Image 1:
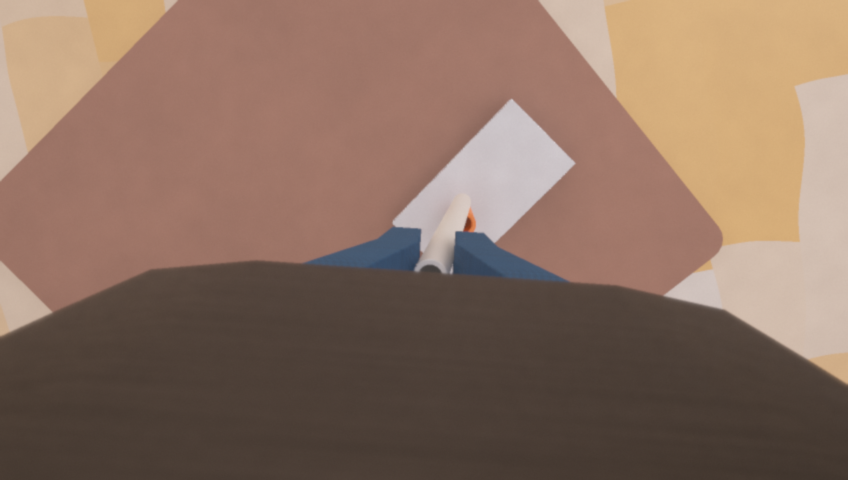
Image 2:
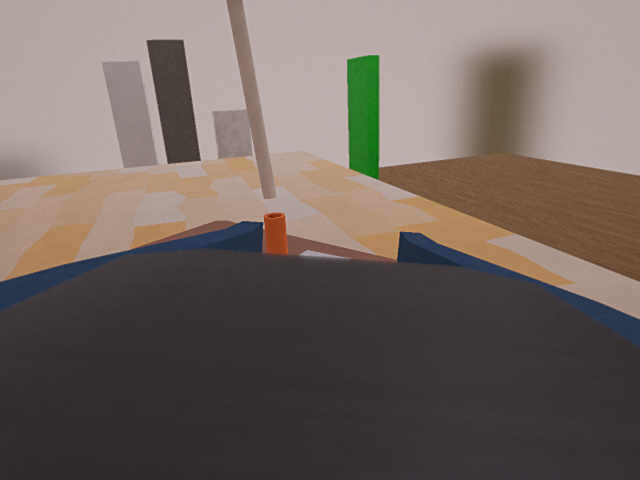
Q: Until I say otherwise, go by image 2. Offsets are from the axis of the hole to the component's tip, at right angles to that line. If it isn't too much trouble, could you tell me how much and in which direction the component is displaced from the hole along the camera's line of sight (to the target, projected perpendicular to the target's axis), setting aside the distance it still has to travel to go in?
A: 11.3 mm away from the camera
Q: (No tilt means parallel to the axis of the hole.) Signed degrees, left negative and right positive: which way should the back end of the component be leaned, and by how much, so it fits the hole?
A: +5.0°
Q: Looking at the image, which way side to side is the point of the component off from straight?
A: Right
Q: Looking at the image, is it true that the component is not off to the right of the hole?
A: Yes
